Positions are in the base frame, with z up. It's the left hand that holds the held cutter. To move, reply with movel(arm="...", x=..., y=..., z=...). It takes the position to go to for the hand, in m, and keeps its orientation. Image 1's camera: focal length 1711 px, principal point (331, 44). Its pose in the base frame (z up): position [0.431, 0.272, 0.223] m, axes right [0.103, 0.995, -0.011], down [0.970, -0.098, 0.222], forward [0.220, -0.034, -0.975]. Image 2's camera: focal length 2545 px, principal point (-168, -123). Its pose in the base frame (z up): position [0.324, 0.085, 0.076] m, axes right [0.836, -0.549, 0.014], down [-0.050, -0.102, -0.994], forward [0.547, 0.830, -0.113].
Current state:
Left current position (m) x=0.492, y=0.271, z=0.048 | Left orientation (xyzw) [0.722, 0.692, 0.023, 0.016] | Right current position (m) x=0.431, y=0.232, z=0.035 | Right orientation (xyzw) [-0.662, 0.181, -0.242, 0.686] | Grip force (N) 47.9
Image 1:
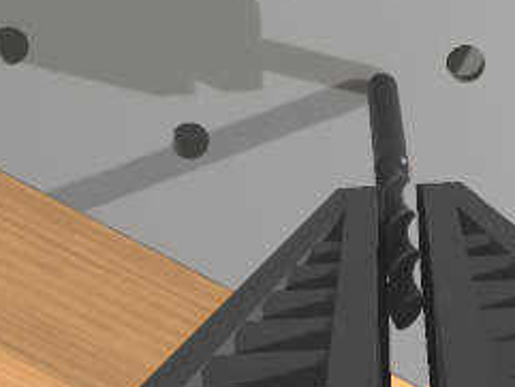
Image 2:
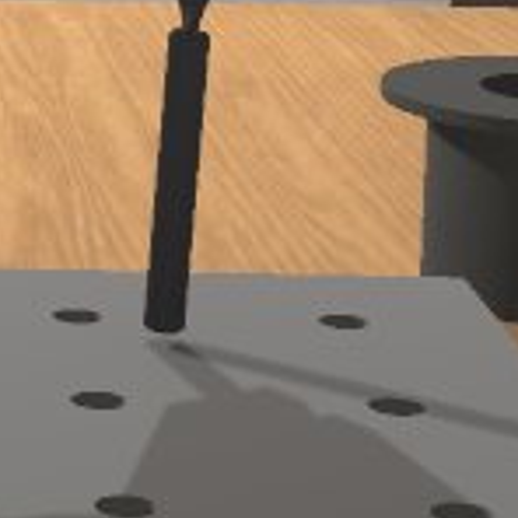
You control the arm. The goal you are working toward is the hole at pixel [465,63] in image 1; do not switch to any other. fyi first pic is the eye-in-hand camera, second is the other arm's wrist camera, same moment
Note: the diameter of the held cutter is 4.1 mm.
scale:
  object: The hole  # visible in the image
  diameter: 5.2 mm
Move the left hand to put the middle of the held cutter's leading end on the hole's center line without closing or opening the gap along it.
movel(arm="left", x=0.490, y=0.282, z=0.048)
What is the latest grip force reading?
47.9 N
